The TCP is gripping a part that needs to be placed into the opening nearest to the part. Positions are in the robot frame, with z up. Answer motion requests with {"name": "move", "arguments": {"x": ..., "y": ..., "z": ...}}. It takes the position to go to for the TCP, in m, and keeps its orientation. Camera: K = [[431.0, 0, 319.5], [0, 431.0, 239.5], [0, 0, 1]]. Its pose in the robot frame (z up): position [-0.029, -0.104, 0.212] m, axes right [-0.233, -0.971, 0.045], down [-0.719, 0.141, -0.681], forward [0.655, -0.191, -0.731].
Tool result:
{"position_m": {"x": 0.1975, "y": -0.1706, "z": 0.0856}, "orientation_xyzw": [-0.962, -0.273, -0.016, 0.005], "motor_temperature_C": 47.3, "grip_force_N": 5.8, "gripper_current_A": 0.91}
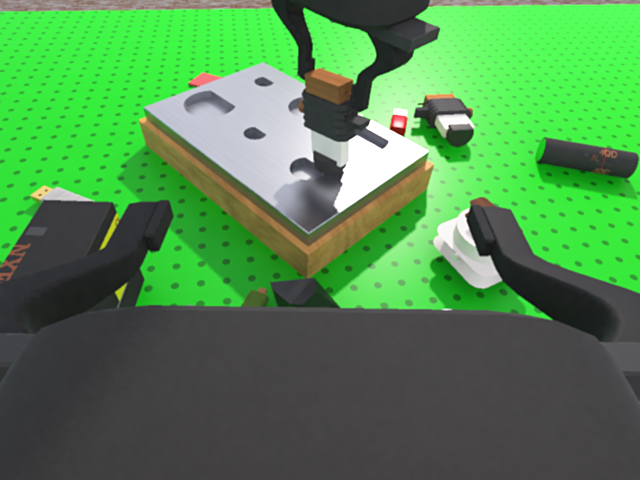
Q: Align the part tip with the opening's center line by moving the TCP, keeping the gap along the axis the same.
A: {"name": "move", "arguments": {"x": 0.1983, "y": -0.1553, "z": 0.0856}}
